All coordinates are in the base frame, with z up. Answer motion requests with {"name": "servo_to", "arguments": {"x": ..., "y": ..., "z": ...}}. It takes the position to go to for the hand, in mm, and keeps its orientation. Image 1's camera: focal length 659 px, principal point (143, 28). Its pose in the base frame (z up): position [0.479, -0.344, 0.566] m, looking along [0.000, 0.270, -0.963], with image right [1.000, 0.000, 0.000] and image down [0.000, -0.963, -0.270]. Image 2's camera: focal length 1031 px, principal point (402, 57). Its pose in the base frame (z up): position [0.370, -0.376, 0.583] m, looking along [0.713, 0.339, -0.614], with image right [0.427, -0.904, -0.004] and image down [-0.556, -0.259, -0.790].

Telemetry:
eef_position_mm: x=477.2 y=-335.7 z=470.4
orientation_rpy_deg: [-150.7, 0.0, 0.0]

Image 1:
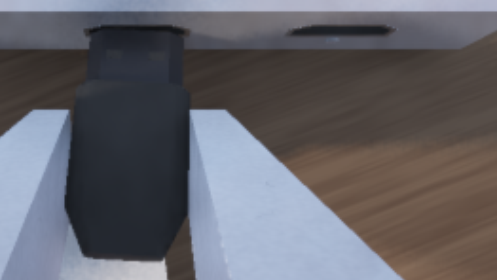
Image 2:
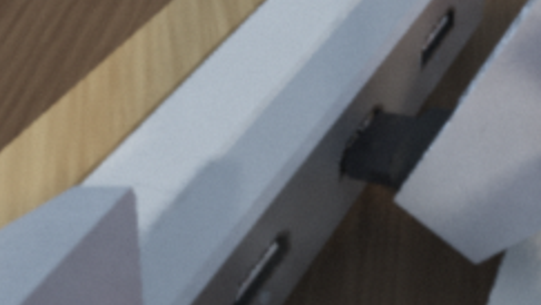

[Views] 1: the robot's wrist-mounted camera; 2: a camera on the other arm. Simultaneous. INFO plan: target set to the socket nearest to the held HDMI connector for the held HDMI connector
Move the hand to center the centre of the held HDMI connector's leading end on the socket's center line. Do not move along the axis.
{"name": "servo_to", "arguments": {"x": 477.2, "y": -335.7, "z": 470.5}}
